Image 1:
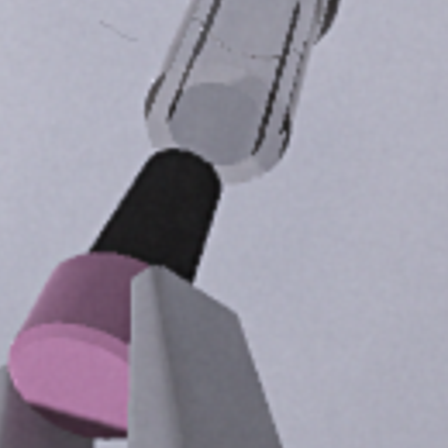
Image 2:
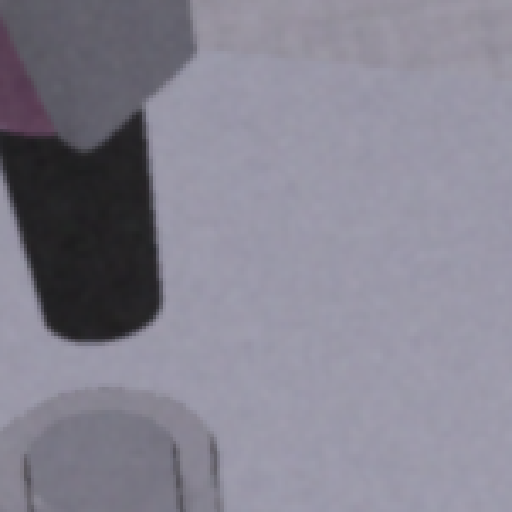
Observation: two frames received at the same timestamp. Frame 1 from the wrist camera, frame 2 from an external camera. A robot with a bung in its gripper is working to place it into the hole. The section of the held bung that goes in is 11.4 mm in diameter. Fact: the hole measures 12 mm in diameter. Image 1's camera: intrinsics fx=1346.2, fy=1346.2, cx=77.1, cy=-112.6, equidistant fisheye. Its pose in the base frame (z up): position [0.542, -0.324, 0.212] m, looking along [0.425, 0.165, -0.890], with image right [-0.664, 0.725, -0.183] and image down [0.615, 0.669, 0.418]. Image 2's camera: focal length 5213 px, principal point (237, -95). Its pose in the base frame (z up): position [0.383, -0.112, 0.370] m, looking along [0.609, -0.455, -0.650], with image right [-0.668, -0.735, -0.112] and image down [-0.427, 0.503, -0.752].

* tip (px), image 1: (181, 181)
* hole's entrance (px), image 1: (216, 124)
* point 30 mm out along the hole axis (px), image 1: (161, 277)
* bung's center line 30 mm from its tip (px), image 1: (92, 369)
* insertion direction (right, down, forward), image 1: [0.27, -0.38, 0.88]
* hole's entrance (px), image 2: (100, 461)
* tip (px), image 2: (102, 307)
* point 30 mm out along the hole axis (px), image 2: (65, 157)
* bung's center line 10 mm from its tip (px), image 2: (82, 199)
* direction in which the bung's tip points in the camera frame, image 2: [0.14, 0.85, 0.51]
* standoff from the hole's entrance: 14.4 mm
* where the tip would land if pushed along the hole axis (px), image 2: (118, 450)
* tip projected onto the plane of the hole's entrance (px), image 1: (206, 114)
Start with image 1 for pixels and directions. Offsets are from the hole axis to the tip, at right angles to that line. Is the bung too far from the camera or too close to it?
Too close to the camera, by 1.0 mm.
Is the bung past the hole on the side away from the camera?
No
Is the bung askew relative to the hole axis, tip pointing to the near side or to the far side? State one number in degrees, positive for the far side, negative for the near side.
-5
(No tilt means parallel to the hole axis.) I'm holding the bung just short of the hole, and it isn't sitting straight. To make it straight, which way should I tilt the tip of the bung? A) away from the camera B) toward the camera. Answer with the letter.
A
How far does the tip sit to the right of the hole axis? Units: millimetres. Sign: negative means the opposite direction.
-1.5
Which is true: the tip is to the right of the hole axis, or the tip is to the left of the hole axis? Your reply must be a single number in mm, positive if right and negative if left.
-1.5
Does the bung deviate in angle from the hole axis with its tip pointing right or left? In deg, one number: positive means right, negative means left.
3
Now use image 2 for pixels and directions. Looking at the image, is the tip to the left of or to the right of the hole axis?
right
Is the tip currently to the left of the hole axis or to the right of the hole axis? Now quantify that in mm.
right, 1.5 mm
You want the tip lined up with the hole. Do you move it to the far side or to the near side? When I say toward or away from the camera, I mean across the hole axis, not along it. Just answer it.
near side
